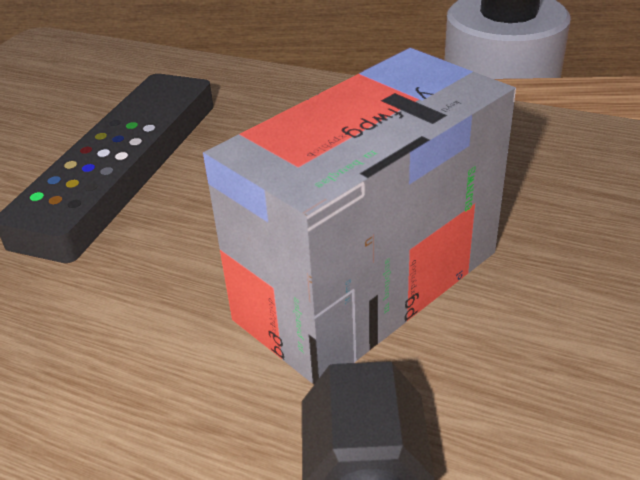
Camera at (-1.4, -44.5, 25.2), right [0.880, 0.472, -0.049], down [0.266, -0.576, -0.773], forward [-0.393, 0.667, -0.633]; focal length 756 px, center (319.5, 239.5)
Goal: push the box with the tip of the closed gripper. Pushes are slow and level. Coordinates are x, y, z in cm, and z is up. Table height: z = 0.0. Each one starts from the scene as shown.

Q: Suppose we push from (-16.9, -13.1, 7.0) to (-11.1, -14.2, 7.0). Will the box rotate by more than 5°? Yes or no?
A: Yes

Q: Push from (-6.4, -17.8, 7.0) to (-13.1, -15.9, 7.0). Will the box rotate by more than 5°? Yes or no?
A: Yes

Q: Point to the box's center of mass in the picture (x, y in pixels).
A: (367, 208)
